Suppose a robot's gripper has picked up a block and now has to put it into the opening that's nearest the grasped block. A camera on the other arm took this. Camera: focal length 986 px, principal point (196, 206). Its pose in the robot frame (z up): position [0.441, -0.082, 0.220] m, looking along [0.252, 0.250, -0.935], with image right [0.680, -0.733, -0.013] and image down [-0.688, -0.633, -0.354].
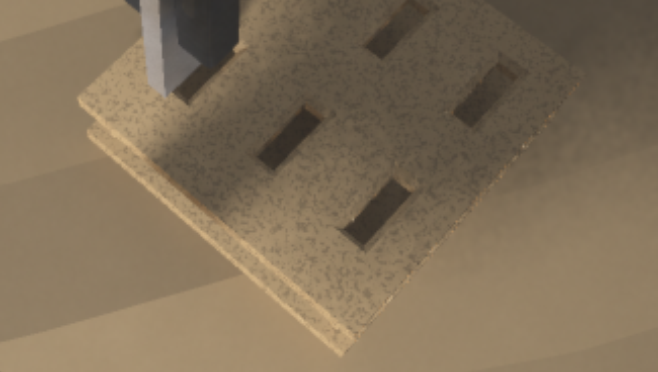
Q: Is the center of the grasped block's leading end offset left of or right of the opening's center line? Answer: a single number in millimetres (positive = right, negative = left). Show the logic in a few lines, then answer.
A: Leading end at (183, 67), opening at (205, 63)
Gap along the axis ≈ 5.1 mm
Pushed straight in, it lands at (183, 78)
Its miss has a component of 21.8 px left
Scale that way ≈ 4.41 px/mm
Offset = 21.8 / 4.41 = 4.9 mm
=> -4.9
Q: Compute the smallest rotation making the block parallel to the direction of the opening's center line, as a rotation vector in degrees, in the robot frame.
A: [-1, 0, 0]
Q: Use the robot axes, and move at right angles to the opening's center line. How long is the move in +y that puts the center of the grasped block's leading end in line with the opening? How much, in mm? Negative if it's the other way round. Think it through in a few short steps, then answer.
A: Move right ≈ 4.9 mm, along [0.70, -0.71, 0.00]
Move away from the camera ≈ 3.6 mm, along [0.71, 0.70, 0.00]
y: 4.9 × -0.71 + 3.6 × 0.7 = -1.0 mm
=> -1.0
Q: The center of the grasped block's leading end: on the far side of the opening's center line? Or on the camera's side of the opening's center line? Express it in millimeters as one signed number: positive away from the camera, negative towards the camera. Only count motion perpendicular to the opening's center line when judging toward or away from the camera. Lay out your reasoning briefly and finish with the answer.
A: Leading end at (183, 67), opening at (205, 63)
Gap along the axis ≈ 5.1 mm
Pushed straight in, it lands at (183, 78)
Its miss has a component of 13.9 px towards the camera
Scale that way ≈ 3.91 px/mm
Offset = 13.9 / 3.91 = 3.6 mm
=> -3.6
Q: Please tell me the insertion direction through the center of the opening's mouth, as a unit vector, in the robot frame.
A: [0.00, 0.00, -1.00]
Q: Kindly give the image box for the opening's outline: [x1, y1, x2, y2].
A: [169, 31, 240, 97]
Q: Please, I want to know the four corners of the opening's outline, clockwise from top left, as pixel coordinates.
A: (169, 81), (221, 31), (240, 46), (188, 97)
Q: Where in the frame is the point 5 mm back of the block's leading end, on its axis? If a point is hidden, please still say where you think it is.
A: (182, 56)
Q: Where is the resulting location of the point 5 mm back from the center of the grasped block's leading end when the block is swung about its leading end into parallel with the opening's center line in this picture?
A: (182, 56)
